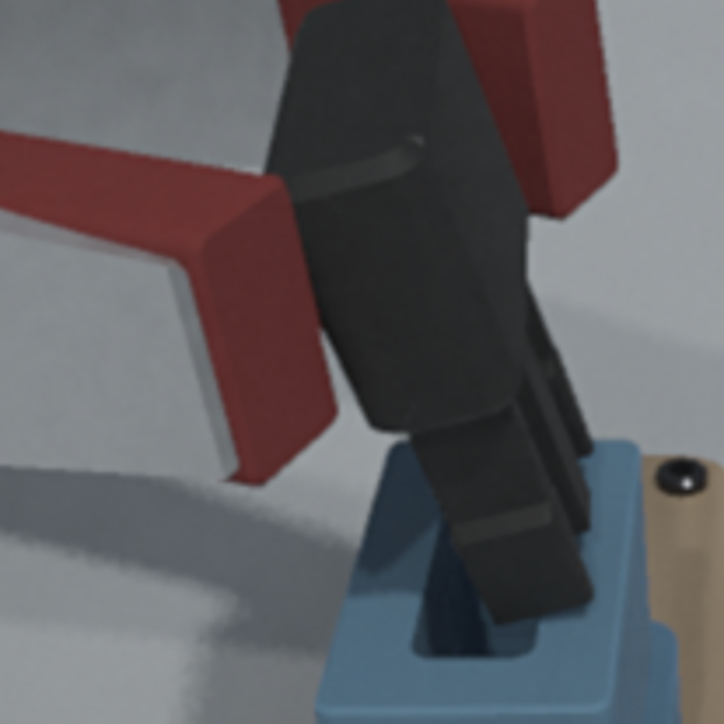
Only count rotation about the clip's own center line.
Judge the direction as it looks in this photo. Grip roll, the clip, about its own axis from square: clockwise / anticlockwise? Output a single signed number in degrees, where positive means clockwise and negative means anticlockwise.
-28

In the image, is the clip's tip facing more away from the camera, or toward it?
away
